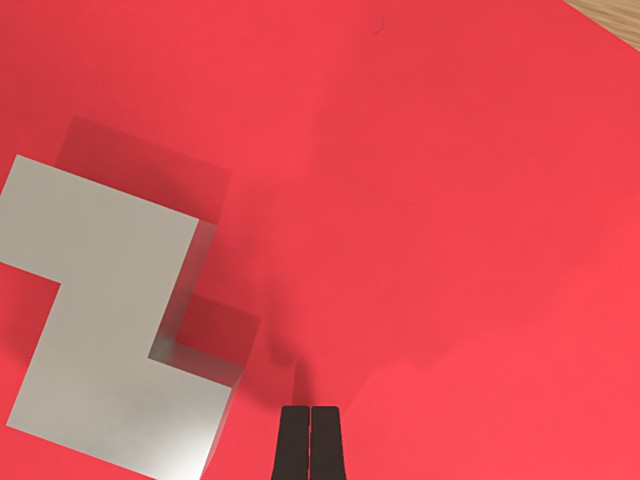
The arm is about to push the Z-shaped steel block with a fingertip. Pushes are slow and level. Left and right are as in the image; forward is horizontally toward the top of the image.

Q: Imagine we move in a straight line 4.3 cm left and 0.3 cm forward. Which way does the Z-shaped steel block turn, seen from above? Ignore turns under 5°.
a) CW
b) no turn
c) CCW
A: a
